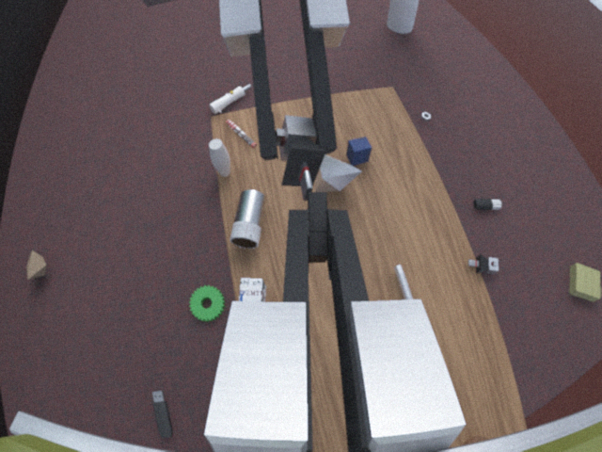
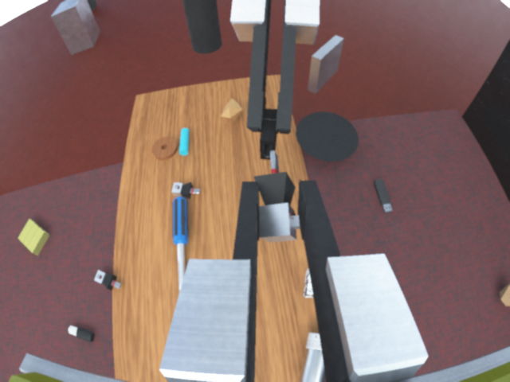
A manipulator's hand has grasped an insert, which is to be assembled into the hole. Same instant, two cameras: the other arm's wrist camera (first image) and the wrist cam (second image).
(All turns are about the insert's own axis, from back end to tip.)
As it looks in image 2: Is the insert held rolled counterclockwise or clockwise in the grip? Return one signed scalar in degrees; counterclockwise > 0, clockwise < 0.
16

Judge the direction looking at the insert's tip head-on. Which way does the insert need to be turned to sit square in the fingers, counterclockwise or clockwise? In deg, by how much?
counterclockwise, 16°

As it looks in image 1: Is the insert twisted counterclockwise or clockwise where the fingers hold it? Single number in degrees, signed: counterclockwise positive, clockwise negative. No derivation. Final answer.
-16

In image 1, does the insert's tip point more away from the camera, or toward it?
toward
